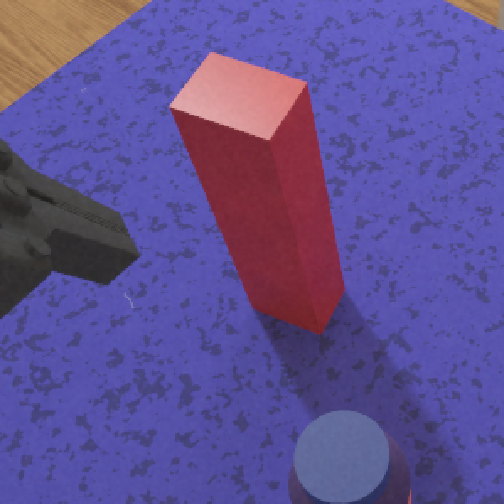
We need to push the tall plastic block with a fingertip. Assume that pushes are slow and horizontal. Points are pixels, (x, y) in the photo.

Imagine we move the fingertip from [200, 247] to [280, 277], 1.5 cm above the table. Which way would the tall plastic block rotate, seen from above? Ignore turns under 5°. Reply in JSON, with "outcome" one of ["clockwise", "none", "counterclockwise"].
{"outcome": "none"}
